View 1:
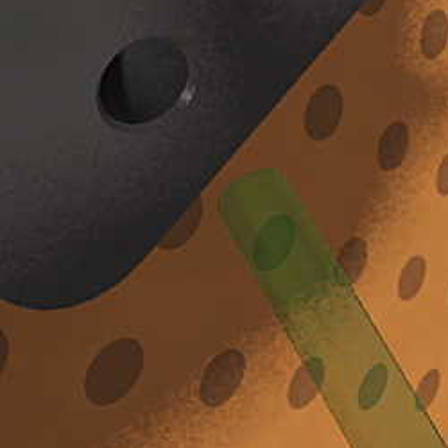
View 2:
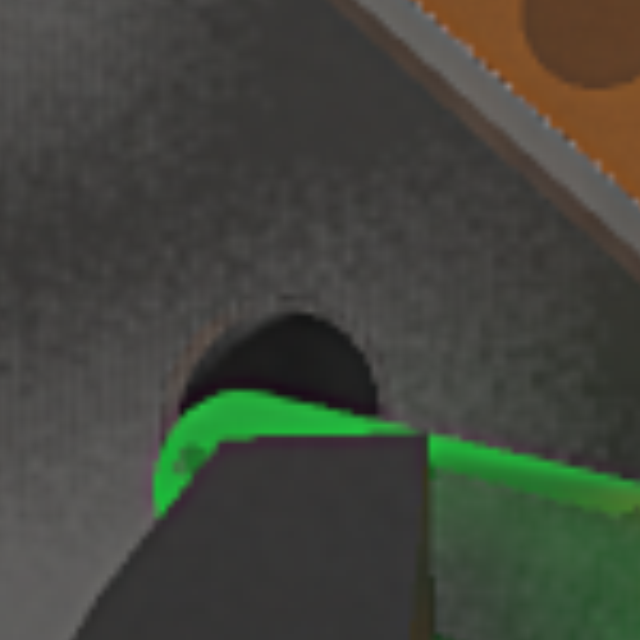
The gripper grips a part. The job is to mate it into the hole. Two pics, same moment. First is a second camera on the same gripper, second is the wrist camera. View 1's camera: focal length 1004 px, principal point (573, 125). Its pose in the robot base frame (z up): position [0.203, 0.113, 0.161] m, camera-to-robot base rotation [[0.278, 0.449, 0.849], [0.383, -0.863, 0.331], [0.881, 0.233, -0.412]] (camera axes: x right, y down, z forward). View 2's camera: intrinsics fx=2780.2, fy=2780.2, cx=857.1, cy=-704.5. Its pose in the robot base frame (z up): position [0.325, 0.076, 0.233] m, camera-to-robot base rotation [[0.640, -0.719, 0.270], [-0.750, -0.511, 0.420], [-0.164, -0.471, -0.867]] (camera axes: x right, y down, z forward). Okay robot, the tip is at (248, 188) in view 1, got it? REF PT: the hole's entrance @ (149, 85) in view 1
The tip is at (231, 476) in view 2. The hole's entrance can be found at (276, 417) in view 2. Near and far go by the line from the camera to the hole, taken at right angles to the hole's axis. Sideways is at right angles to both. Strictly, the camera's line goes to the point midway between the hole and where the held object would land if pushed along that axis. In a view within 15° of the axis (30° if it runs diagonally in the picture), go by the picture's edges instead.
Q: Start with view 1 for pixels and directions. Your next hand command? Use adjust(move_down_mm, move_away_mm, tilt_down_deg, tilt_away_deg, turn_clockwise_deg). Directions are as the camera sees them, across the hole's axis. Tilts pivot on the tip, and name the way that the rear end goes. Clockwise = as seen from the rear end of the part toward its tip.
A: adjust(-2.4, 0.1, -19, -16, 0)
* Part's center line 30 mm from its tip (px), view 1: (372, 401)
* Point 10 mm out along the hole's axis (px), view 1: (192, 118)
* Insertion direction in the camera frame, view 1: [-0.75, -0.45, 0.48]
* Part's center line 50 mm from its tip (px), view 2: (558, 590)
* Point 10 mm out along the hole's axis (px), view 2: (248, 427)
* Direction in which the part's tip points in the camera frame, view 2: [-0.45, 0.27, 0.85]
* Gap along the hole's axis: 24.9 mm
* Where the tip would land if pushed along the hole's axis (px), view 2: (302, 445)
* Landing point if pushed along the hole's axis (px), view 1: (136, 98)
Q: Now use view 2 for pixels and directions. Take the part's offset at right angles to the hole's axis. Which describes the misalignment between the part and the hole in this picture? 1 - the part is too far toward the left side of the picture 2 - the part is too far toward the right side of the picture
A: 2
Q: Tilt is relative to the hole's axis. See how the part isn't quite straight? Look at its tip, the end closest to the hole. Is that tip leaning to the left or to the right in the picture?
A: Left
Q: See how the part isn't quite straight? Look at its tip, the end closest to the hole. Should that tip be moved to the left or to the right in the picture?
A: Right
